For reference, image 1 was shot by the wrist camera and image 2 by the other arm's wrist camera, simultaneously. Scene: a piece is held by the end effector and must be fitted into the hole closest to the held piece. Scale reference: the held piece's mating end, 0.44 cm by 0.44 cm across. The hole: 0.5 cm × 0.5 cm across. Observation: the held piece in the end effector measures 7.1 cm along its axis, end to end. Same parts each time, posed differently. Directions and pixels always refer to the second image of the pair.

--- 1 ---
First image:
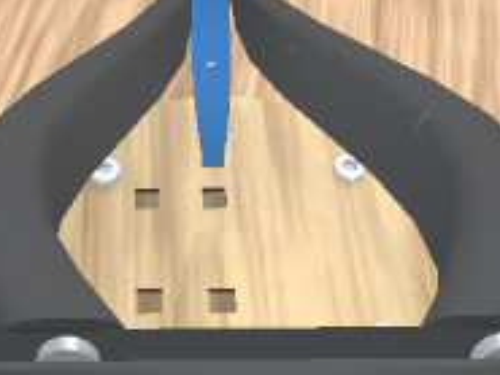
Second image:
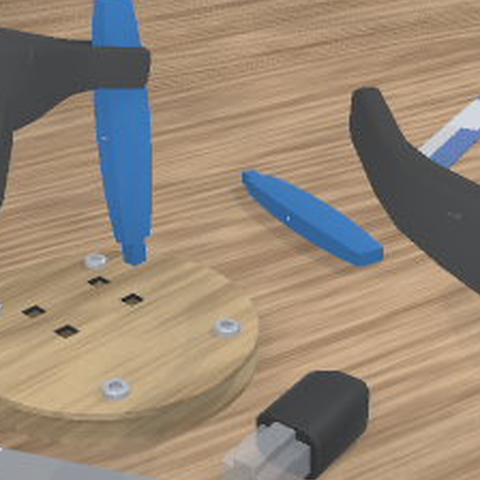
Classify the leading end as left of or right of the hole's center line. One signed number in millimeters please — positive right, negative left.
1.3

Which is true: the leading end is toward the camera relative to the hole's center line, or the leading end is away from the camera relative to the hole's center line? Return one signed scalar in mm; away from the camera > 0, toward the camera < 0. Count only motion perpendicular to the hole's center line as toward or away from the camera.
1.9

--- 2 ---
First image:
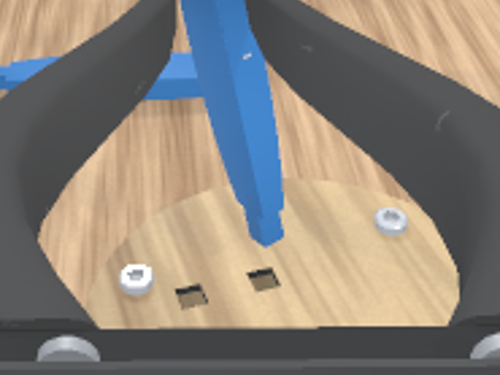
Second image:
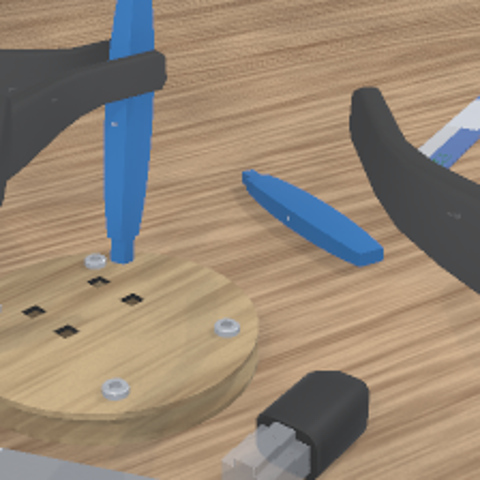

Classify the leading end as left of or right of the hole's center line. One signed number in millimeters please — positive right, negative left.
-2.2

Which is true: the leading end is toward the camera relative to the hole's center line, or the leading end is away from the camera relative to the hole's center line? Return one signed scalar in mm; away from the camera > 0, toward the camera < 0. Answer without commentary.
-1.6

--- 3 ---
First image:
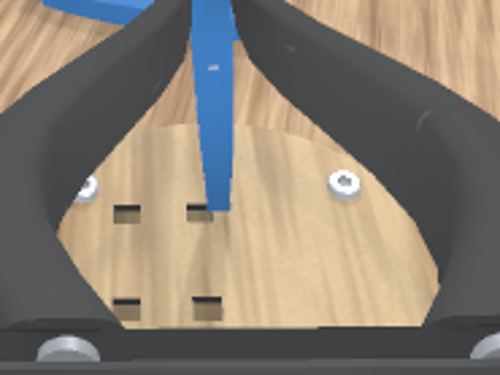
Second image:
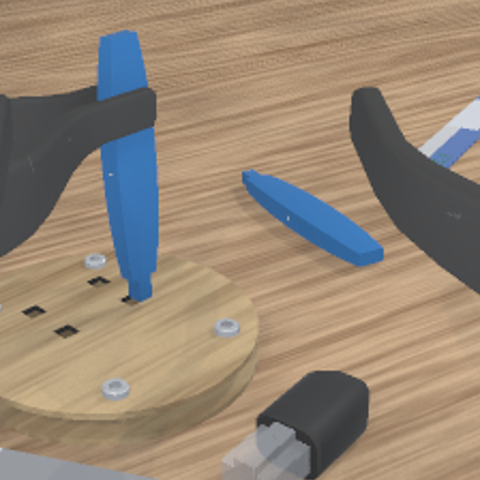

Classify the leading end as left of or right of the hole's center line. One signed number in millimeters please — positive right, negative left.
2.4

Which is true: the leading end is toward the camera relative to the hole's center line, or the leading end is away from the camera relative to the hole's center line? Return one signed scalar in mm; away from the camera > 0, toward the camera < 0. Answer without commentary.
-2.5

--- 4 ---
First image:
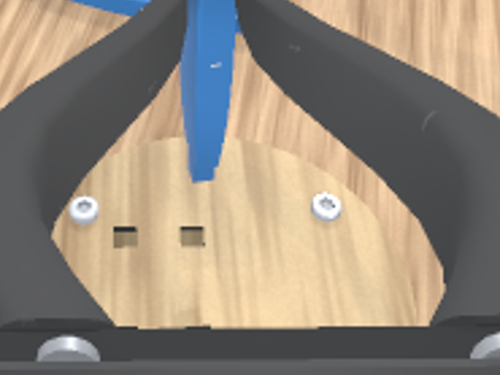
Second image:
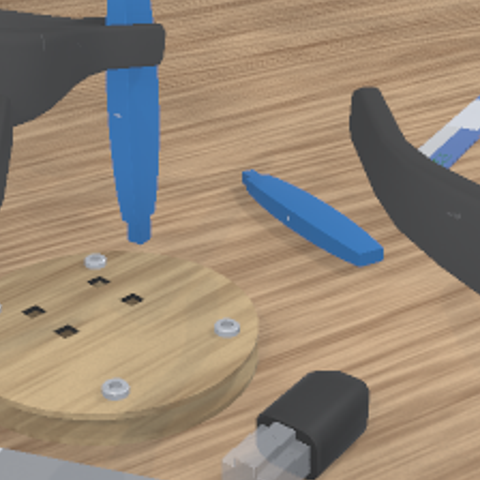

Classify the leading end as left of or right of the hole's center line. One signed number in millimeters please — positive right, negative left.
2.8

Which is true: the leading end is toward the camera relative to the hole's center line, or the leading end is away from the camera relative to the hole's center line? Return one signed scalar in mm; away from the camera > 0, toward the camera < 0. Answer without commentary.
0.4
